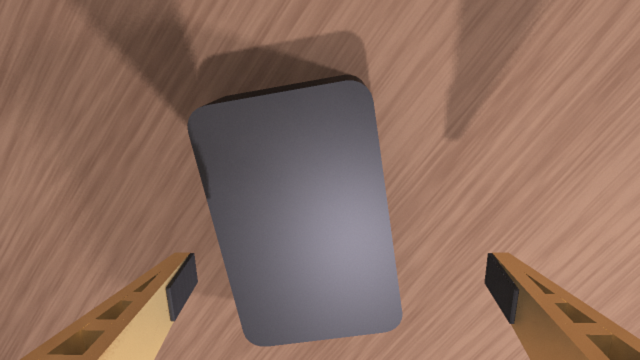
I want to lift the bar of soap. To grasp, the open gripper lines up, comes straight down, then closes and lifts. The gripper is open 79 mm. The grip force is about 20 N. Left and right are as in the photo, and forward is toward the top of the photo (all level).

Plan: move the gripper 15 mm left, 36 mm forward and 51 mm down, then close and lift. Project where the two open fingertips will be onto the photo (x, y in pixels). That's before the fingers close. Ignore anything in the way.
[192, 109] and [407, 106]

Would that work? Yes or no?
Yes
